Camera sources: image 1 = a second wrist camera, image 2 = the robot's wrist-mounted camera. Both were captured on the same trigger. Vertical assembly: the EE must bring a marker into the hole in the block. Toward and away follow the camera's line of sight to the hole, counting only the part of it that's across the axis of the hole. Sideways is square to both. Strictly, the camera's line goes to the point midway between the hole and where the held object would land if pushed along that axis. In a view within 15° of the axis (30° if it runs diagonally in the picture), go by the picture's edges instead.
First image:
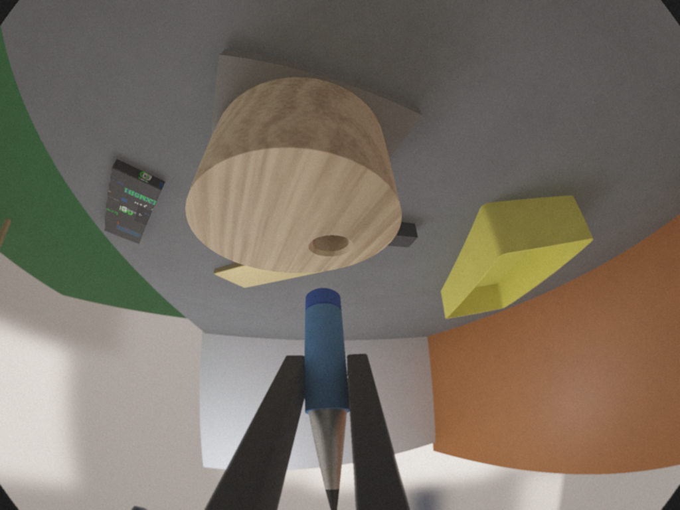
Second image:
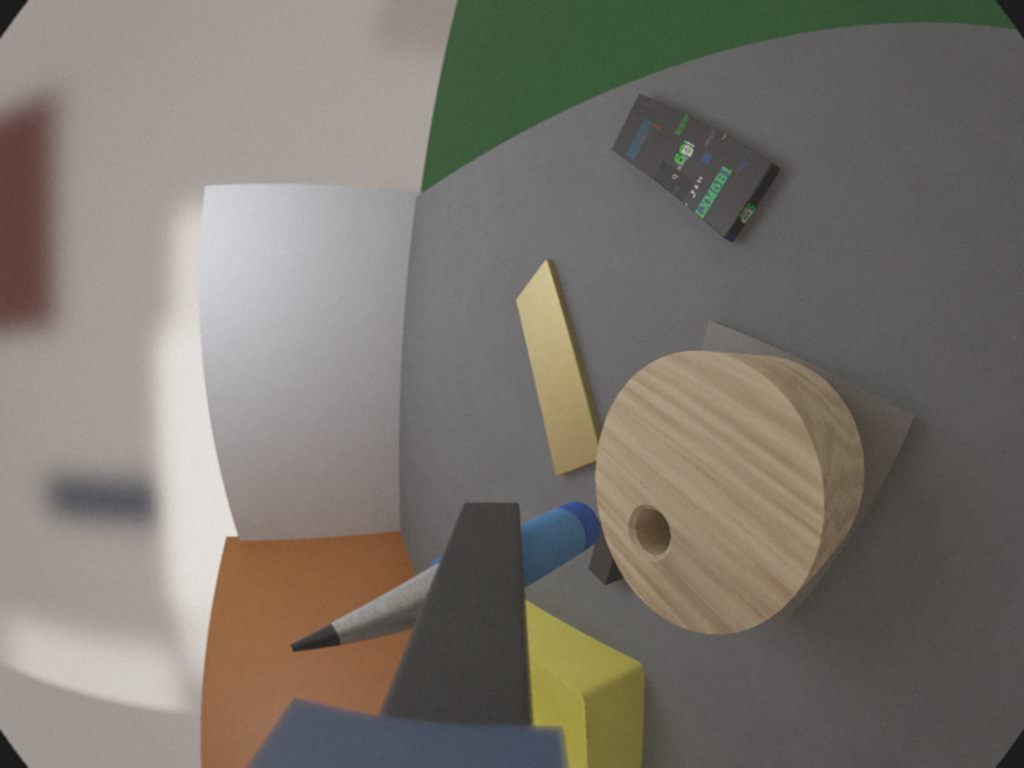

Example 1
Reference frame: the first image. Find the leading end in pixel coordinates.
[322, 297]

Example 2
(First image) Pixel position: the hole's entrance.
[330, 246]

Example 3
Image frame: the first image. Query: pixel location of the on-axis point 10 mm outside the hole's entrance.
[331, 266]

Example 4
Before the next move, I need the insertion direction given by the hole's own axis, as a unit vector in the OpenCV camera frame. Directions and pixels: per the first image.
[-0.05, -0.90, 0.44]

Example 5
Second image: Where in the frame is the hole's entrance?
[648, 533]

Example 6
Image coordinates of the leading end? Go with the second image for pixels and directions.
[580, 524]

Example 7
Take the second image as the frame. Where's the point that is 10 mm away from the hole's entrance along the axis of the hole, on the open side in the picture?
[628, 540]

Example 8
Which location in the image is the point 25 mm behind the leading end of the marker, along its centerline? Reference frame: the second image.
[531, 550]

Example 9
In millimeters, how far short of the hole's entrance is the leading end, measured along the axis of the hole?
21.1 mm

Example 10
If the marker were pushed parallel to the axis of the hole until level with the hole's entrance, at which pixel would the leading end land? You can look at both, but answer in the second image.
[626, 511]

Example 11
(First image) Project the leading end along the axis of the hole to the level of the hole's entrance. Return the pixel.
[322, 258]

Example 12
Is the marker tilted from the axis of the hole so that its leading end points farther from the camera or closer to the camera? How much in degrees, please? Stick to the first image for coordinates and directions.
19.9° farther

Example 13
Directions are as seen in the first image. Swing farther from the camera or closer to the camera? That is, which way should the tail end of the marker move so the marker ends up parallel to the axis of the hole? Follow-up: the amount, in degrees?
19.9° farther

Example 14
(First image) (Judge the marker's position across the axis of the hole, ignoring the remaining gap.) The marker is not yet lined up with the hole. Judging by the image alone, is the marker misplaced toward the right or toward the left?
Toward the left

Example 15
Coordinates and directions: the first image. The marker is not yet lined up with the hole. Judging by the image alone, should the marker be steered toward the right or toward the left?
Toward the right

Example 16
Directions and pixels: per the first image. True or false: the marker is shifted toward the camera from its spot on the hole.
False

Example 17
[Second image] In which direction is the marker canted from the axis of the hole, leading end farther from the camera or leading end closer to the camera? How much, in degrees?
16.9° farther
